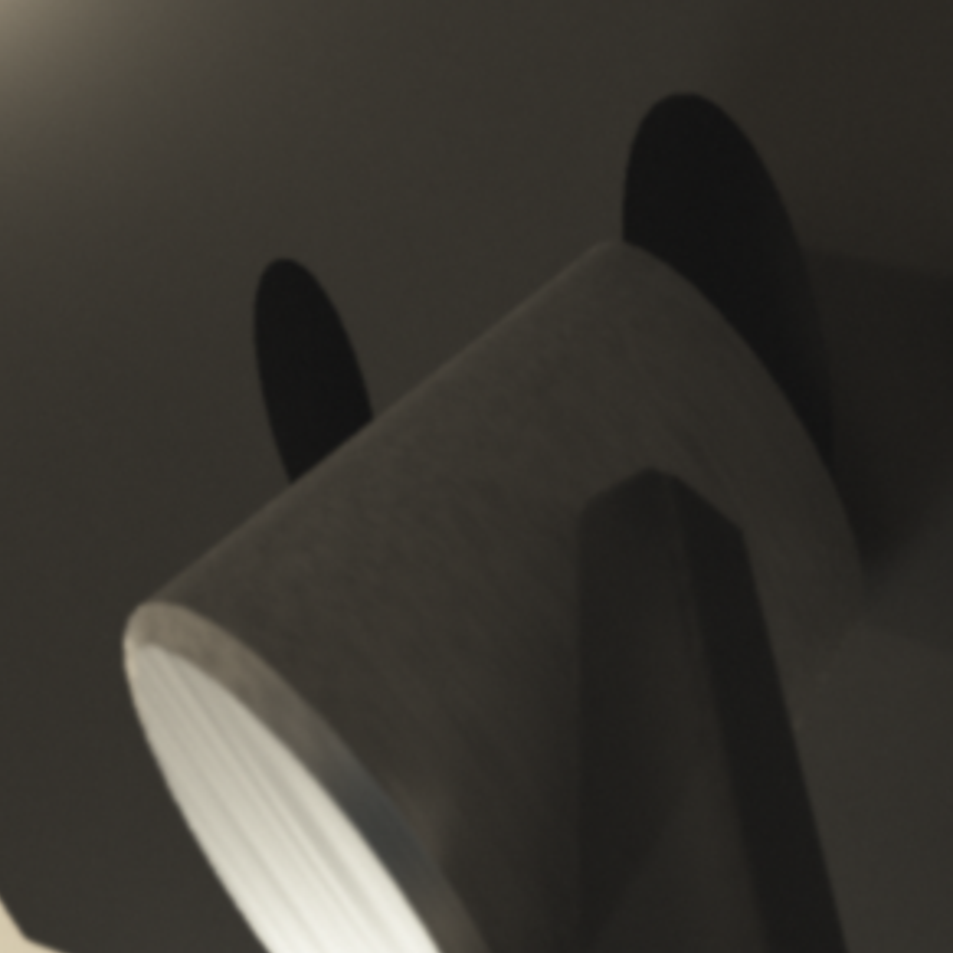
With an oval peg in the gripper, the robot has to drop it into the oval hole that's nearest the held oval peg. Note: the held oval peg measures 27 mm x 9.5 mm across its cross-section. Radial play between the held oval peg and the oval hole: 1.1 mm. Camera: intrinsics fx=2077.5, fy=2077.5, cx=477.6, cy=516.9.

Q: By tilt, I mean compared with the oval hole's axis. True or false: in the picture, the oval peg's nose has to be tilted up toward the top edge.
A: False
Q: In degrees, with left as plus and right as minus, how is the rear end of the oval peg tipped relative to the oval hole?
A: -3°
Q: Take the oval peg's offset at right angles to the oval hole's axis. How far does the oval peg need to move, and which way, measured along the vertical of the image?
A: 5 mm toward the top
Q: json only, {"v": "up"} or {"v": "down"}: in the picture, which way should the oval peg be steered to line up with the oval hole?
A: {"v": "up"}
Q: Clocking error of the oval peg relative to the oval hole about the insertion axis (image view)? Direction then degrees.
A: CCW 19 deg
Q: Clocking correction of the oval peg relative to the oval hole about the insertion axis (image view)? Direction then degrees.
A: CW 19 deg
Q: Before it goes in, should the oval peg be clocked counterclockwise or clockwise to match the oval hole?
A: clockwise
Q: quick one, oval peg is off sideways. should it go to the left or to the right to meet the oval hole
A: to the left
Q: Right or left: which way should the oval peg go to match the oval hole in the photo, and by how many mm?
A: Left, 1 mm
